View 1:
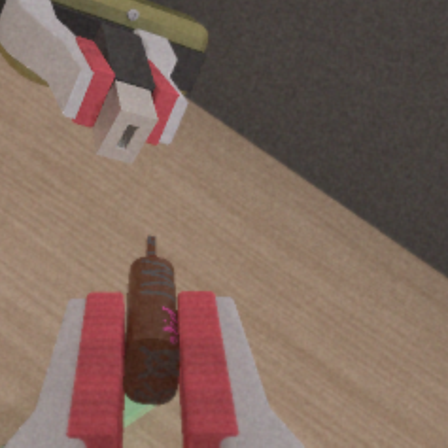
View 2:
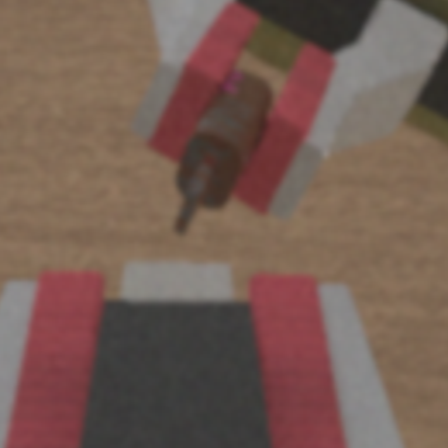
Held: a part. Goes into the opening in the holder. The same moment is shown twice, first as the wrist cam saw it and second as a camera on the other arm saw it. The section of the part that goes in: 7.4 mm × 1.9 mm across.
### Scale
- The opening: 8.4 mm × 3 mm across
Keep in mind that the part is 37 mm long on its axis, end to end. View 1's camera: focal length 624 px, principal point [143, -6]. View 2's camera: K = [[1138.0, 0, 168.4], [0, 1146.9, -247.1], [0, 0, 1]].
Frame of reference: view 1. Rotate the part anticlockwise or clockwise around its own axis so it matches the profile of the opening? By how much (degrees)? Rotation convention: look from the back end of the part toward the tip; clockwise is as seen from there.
20° clockwise
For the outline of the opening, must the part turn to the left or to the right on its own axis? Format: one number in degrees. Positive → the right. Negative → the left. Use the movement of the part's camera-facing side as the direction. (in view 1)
20
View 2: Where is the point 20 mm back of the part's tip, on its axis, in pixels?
[219, 150]
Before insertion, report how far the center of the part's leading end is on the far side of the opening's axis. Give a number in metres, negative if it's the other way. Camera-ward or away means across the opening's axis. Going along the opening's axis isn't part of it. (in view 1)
-0.0018
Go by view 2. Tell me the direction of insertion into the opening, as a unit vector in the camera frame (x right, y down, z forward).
[-0.01, -0.08, -1.00]
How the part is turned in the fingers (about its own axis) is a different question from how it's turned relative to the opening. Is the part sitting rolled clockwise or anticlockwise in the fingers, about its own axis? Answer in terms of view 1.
clockwise
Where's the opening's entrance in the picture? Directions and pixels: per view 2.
[176, 342]
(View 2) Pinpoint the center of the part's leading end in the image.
[184, 214]
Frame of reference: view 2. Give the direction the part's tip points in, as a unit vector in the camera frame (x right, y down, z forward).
[-0.30, 0.14, -0.94]
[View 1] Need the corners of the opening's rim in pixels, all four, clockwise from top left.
[128, 125], [137, 127], [125, 149], [116, 146]
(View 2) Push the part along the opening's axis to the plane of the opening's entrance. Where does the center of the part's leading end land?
[186, 329]
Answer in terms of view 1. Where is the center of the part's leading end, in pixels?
[150, 249]
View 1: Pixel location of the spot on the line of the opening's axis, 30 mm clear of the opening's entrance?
[143, 219]
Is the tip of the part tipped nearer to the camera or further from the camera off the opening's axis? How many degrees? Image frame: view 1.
20° further
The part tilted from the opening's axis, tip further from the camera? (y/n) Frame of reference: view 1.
yes
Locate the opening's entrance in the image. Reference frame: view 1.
[126, 137]
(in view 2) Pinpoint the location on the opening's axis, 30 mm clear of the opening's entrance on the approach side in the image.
[177, 249]
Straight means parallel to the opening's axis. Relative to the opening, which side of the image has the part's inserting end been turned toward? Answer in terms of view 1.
Right
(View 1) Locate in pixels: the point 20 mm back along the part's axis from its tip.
[150, 307]
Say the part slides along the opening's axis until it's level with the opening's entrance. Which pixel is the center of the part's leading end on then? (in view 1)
[125, 132]
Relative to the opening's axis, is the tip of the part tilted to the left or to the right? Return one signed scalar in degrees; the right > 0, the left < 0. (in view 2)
-17
